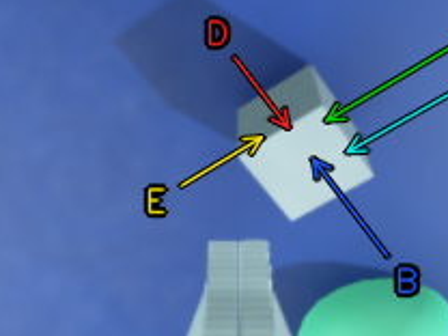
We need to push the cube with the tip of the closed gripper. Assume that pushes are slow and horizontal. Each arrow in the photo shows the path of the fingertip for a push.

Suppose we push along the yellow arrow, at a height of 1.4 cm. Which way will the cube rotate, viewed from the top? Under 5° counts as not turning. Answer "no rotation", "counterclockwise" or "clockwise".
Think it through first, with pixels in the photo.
The push goes from (180, 186) to (261, 137).
In the photo, it goes mostly right.
The center of mass is at (301, 140).
The push's line passes above the center of mass.
Pushing right, above the center of mass, turns it clockwise.
Answer: clockwise
